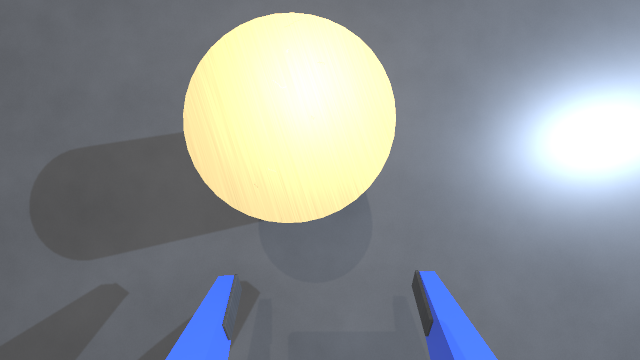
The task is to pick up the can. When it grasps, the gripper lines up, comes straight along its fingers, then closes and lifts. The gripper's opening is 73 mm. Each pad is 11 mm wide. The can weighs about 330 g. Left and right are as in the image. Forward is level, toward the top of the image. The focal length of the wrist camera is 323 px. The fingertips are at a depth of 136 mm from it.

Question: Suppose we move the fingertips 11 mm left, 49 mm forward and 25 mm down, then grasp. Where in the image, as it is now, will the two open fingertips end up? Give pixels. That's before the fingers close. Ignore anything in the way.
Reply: (231, 171) and (375, 167)

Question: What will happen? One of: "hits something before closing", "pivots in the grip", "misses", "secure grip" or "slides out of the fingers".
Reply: secure grip
